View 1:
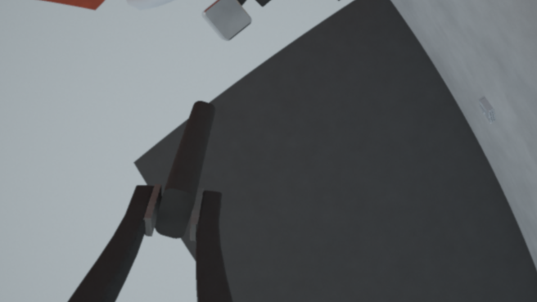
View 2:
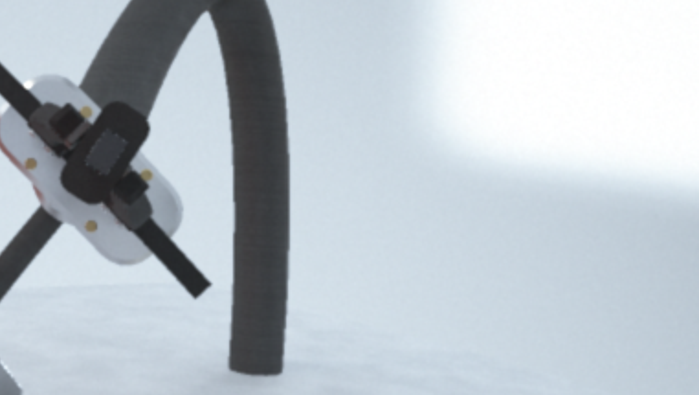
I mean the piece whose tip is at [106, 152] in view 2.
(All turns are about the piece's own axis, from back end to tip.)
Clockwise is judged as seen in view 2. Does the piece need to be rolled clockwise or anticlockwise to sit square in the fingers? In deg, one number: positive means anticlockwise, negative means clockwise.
-13

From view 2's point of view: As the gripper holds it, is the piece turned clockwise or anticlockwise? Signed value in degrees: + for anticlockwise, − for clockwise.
13

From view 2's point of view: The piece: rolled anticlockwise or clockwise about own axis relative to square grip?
Anticlockwise

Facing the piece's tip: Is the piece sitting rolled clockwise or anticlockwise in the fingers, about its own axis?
Anticlockwise
